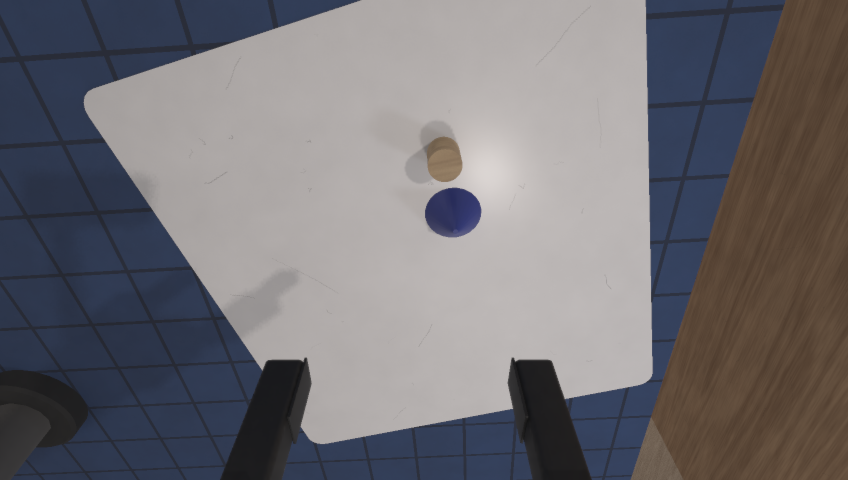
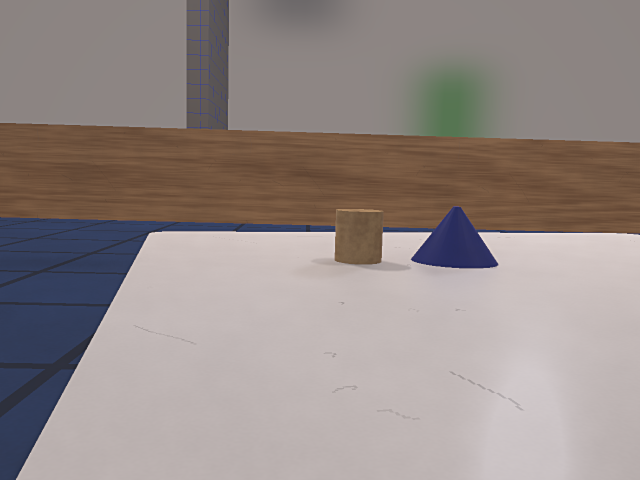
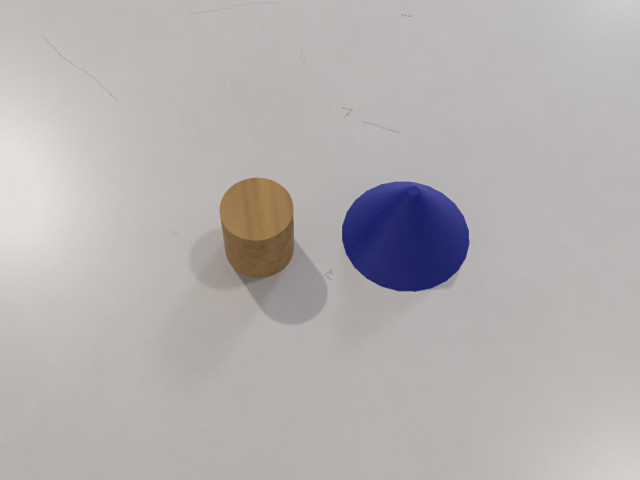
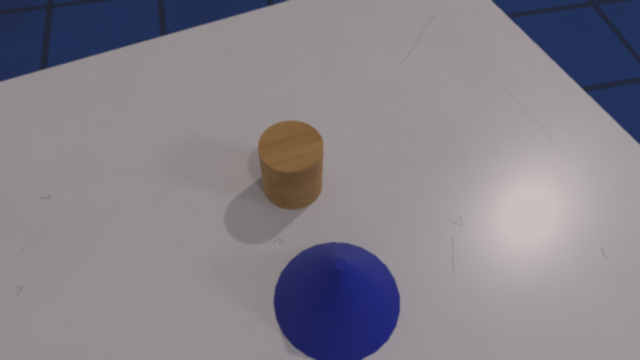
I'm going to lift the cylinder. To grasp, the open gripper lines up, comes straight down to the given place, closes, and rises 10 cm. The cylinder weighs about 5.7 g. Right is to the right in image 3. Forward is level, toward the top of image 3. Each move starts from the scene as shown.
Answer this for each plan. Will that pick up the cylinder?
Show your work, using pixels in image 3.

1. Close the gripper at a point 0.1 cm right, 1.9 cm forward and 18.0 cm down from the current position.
Open fingertips: [235, 310] and [257, 142]
Their height above the table: 1.5 cm
Way in: clear.
The fingers overlap it by 0.9 cm from their tips.
Width at the pads: 2.1 cm
Once gripped, the pads press on it head-on.
Weight: about 5.7 g
Center of mass: [258, 228], 0.3 cm horizontally from the middle of where it's gripped
The pads can hold that.
Answer: Yes

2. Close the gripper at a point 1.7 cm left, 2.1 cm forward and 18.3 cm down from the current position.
Open fingertips: [175, 310] and [203, 144]
Their height above the table: 1.2 cm
Way in: clear.
Between the pads: nothing. They close 0.5 cm to the side of it.
Answer: No
